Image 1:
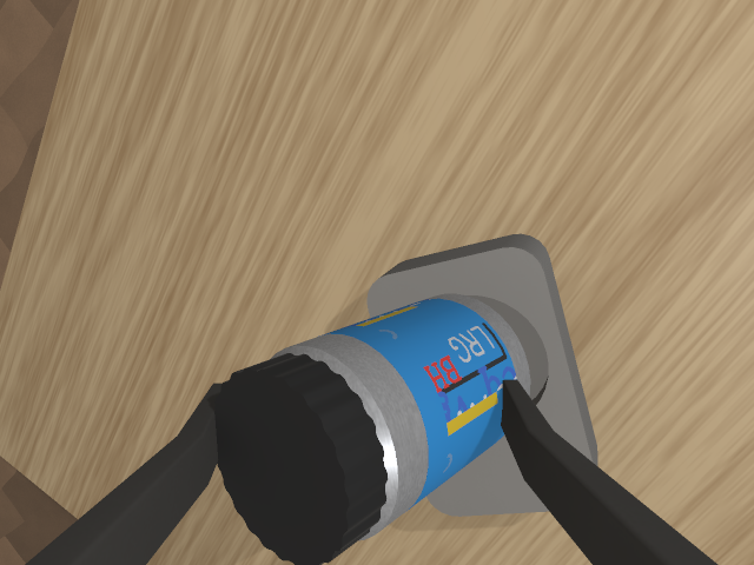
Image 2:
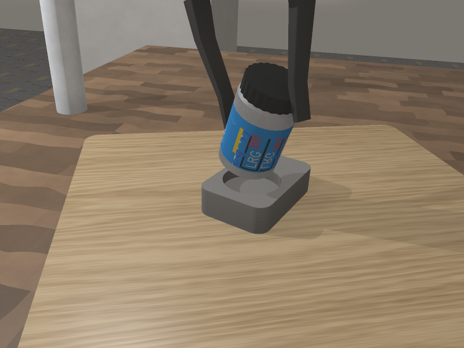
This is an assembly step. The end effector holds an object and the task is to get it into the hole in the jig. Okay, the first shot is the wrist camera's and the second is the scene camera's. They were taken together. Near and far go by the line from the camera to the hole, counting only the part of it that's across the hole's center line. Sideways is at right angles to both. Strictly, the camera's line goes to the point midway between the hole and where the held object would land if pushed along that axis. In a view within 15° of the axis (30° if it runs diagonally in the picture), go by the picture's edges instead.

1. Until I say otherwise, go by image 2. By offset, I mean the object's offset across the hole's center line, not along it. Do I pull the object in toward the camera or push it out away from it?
Push it out away from the camera, 5.3 mm.
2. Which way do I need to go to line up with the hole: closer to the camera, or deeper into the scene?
Deeper into the scene.
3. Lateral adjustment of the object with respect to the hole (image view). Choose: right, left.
Right
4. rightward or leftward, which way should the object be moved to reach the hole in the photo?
rightward
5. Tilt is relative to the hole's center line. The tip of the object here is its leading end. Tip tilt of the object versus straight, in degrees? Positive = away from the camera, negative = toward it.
+16°
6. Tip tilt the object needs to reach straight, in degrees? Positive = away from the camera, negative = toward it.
-16°
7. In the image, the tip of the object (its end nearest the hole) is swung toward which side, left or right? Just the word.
left
